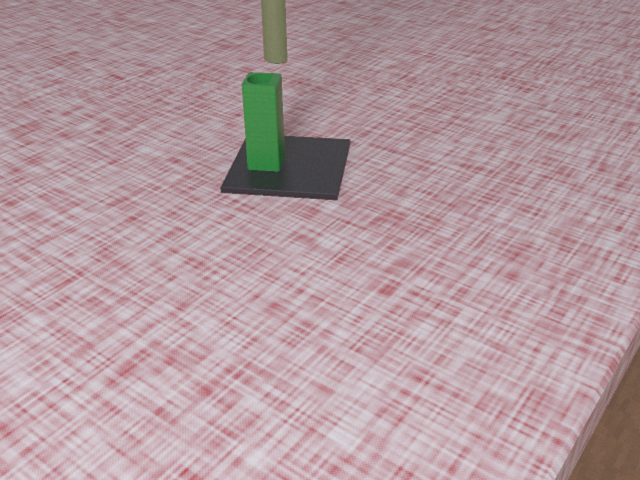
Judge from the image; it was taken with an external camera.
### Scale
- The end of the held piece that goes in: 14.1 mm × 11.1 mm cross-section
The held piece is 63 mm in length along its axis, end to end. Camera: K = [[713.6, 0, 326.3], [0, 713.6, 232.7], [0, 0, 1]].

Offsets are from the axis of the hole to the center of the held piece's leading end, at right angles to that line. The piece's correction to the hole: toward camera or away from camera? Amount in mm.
Toward camera, 4.5 mm.
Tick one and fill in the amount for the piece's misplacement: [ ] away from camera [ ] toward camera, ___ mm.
Away from camera, 4.5 mm
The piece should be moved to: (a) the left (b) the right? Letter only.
a
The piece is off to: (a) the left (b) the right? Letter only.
b
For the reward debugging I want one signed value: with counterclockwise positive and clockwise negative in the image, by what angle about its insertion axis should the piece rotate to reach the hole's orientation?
-20°
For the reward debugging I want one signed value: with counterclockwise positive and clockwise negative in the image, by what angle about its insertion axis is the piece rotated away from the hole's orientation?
20°
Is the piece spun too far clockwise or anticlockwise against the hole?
anticlockwise
